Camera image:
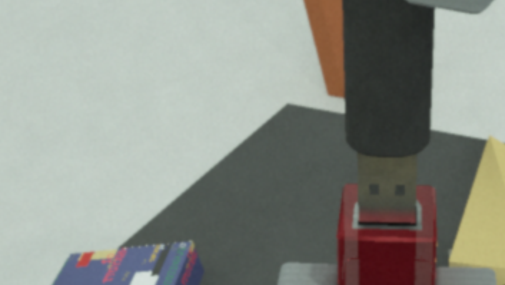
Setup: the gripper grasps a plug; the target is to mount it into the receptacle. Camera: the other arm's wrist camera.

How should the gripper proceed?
It's lined up and straight, so guide it straight in.
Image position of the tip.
(387, 207)
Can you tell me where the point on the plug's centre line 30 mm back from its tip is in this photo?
(388, 14)
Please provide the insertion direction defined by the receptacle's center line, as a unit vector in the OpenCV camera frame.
[-0.01, 0.87, 0.49]
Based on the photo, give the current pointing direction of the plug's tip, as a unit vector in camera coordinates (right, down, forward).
[-0.01, 0.87, 0.49]
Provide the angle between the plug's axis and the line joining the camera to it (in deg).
53 deg
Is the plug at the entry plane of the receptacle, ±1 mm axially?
Yes
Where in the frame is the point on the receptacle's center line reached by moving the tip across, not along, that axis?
(387, 207)
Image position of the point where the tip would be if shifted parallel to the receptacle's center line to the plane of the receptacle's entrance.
(387, 209)
